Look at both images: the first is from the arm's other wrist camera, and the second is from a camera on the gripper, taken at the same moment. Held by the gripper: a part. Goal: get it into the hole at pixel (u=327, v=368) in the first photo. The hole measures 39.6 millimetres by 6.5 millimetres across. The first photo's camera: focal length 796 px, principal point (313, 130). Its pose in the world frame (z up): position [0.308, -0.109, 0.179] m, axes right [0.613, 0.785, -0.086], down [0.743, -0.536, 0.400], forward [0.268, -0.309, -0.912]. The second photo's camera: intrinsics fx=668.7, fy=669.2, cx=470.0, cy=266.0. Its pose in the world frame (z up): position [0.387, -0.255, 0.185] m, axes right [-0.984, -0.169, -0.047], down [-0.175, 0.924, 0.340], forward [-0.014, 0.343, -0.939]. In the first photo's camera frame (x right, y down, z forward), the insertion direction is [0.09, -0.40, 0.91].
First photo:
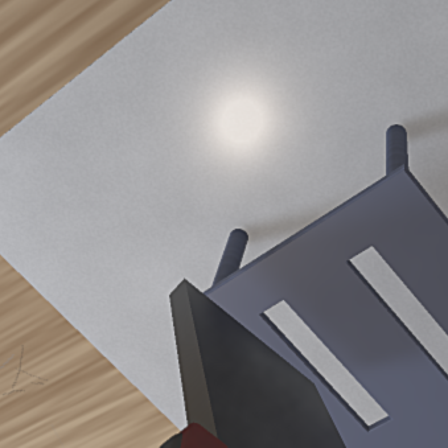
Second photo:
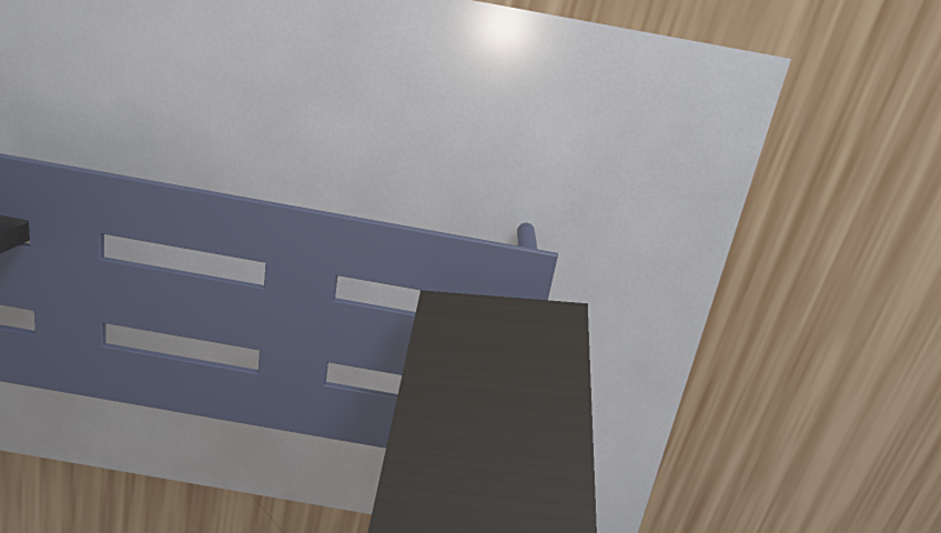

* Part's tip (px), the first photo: (243, 340)
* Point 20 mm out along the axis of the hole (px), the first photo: (320, 435)
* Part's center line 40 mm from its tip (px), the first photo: (278, 438)
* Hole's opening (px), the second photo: (416, 302)
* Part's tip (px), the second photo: (503, 303)
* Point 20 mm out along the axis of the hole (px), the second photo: (404, 339)
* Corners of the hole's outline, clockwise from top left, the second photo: (336, 275), (500, 304), (495, 329), (333, 300)
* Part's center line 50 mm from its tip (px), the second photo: (484, 510)
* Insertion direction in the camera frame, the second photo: [0.05, -0.34, 0.94]
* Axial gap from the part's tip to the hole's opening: 6 mm
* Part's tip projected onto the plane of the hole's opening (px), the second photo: (503, 292)
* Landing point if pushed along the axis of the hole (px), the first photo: (248, 321)
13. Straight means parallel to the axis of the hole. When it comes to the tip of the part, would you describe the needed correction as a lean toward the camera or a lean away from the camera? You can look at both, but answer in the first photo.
Toward
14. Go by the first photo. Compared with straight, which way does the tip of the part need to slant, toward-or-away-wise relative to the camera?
Toward the camera
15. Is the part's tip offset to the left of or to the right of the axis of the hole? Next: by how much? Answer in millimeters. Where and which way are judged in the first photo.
Left, 19 mm
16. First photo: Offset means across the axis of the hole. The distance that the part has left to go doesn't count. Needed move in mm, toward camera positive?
-9 mm
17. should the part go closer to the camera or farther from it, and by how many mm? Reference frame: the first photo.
farther from the camera, 9 mm
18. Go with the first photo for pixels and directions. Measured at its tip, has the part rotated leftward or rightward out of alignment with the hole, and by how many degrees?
Leftward, 15.2°
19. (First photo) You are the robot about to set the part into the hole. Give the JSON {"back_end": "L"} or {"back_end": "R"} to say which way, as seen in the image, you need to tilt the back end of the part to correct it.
{"back_end": "L"}
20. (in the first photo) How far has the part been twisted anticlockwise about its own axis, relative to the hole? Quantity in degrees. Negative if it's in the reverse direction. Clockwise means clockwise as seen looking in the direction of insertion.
7.4
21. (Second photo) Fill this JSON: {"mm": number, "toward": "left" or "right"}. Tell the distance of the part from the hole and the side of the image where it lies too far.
{"mm": 20, "toward": "right"}
